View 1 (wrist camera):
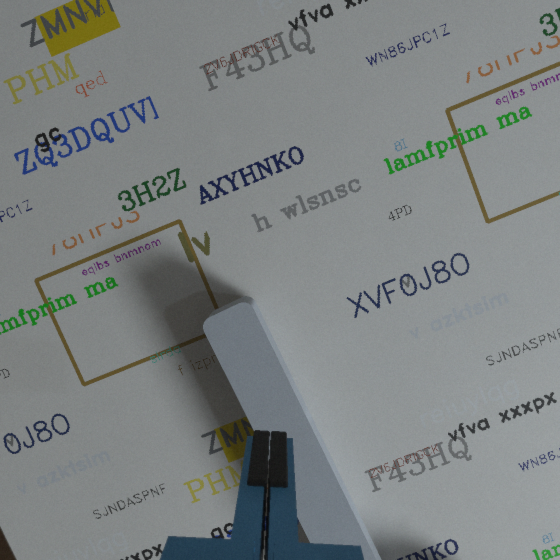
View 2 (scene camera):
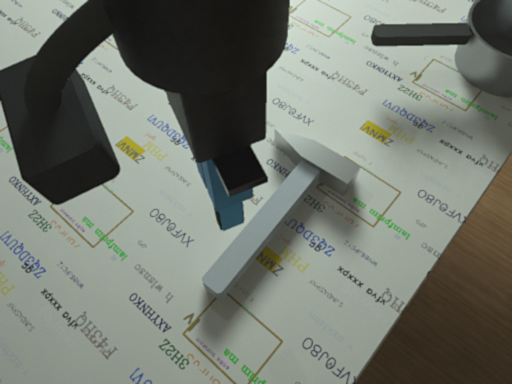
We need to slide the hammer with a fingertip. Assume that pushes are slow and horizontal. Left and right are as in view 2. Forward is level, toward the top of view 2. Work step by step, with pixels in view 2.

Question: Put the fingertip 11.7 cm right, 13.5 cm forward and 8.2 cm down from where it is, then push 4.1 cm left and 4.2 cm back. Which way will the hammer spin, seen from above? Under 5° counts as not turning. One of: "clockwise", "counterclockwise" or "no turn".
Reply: Center of mass: (314, 168)
Path: (341, 144) to (308, 176)
Looking along the push, its line passes 0.1 cm right of the center of mass.
That leaves almost no lever to turn it.
Answer: no turn
